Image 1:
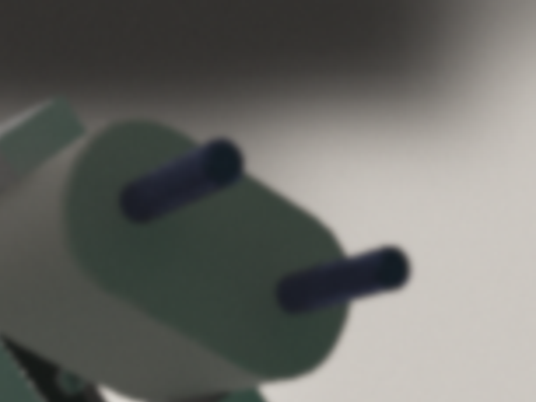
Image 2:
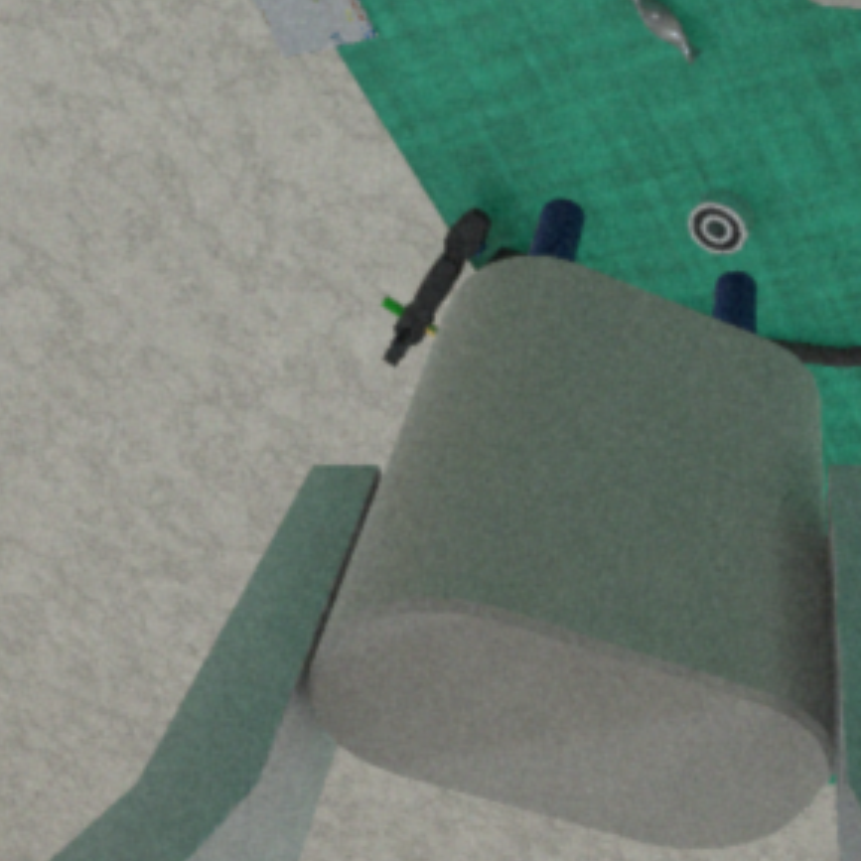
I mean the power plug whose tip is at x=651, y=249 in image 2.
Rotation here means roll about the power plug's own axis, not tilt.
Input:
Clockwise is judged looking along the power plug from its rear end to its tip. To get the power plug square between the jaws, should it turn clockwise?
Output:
No
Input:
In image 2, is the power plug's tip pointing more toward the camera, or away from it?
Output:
Away
